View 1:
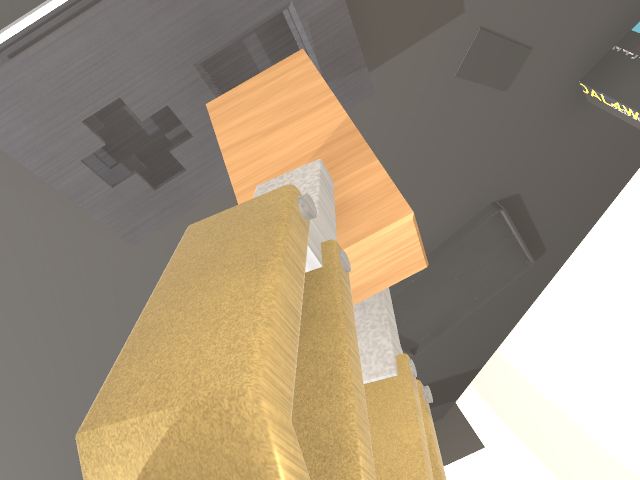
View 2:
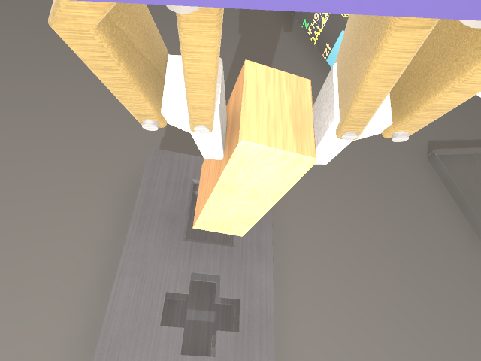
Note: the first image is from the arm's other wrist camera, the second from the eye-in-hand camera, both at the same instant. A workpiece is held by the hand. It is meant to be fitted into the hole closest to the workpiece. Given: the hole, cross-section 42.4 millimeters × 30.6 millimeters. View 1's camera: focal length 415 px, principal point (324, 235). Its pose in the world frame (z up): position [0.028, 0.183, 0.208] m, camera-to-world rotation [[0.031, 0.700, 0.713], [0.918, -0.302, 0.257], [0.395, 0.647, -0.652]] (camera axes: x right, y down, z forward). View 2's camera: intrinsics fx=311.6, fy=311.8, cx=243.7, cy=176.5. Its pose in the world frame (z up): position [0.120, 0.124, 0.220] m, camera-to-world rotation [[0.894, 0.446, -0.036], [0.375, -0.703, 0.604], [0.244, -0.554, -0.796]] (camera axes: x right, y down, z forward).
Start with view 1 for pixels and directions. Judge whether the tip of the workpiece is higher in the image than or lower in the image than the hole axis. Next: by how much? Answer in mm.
3.4 mm lower

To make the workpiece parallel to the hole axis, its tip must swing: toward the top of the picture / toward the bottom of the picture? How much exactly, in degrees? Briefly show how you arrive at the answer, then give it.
Tip at (270, 104)
50 mm back along its center line: (312, 190)
If it were straight, that would be at (319, 175)
The difference has a component of 13.3 px toward the bottom of the picture
At about 2.53 px/mm, that's 13.3 / 2.53 = 5.3 mm
Its rear end leans asin(5.3 / 50) = 6° that way, so its tip points toward the top of the picture
Answer: 6 degrees down

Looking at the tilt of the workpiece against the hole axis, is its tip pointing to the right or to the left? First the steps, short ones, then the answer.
Tip at (270, 104)
50 mm back along its center line: (312, 190)
If it were straight, that would be at (319, 175)
The difference has a component of 7.6 px to the left
At about 3.02 px/mm, that's 7.6 / 3.02 = 2.5 mm
Its rear end leans asin(2.5 / 50) = 3° that way, so its tip points to the right
Answer: right

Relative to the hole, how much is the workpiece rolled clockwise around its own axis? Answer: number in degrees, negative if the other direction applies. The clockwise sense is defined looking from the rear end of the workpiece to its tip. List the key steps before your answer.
Across its tip, its midline runs from (227, 129) to (313, 80)
Matched to the hole, that would run from (227, 129) to (313, 80)
So it's rolled about 0°
Answer: 0

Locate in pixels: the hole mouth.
(262, 69)

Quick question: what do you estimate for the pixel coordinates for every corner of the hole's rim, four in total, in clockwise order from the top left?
(199, 65), (289, 8), (317, 73), (239, 122)

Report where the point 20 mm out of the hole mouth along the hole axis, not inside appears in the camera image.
(277, 89)

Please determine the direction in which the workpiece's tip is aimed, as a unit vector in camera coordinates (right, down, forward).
[-0.35, -0.73, 0.59]

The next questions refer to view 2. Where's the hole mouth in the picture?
(213, 211)

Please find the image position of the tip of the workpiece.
(220, 200)

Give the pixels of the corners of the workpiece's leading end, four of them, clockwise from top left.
(202, 168), (244, 177), (240, 235), (194, 227)

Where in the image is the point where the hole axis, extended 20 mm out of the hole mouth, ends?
(218, 196)

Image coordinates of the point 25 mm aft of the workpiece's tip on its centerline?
(232, 181)

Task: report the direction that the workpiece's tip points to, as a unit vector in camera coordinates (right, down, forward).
[-0.31, 0.47, 0.83]

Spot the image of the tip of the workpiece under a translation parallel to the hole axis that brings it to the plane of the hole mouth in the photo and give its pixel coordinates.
(213, 219)

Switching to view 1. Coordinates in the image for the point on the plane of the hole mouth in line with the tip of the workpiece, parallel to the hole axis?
(252, 79)
